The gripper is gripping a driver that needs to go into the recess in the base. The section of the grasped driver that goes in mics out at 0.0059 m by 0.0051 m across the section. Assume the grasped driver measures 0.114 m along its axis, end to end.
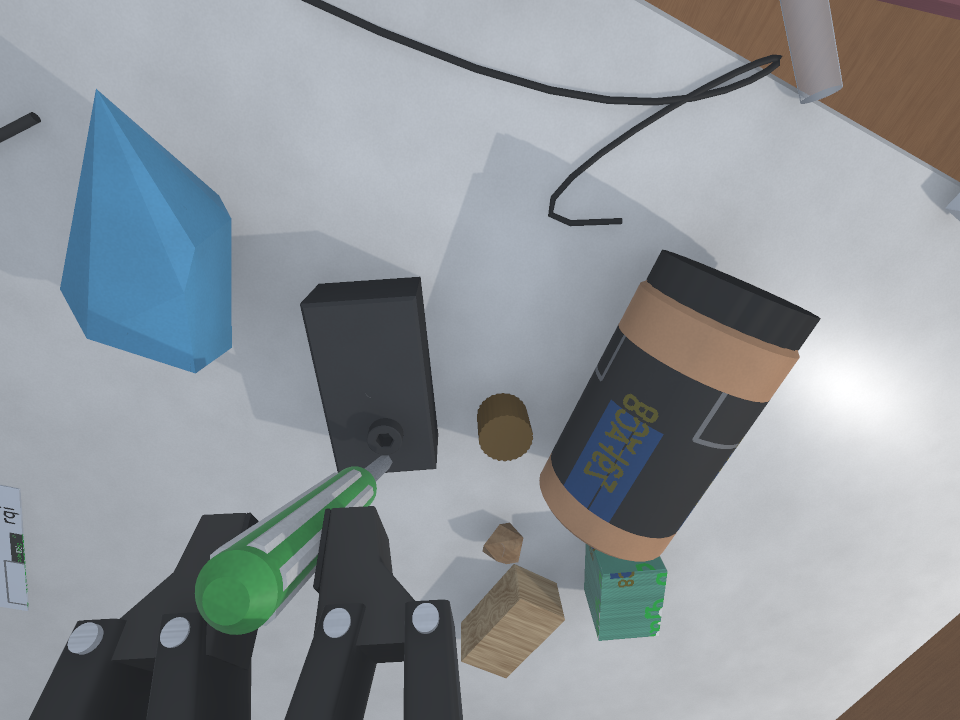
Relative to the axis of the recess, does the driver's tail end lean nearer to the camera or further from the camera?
nearer

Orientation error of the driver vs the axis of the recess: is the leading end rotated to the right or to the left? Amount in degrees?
10 deg right

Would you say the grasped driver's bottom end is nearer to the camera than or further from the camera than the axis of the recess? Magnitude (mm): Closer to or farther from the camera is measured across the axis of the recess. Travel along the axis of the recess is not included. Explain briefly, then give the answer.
Leading end at (385, 462), recess at (384, 441)
Gap along the axis ≈ 4.0 mm
Pushed straight in, it lands at (386, 455)
Its miss has a component of 14.2 px further from the camera
Scale that way ≈ 2.11 px/mm
Offset = 14.2 / 2.11 = 6.7 mm
Answer: 6.7 mm further
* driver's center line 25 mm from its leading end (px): (369, 476)
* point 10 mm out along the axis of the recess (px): (380, 456)
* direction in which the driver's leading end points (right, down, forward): [0.02, 0.02, 1.00]
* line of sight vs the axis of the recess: 35 deg
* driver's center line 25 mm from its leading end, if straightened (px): (375, 506)
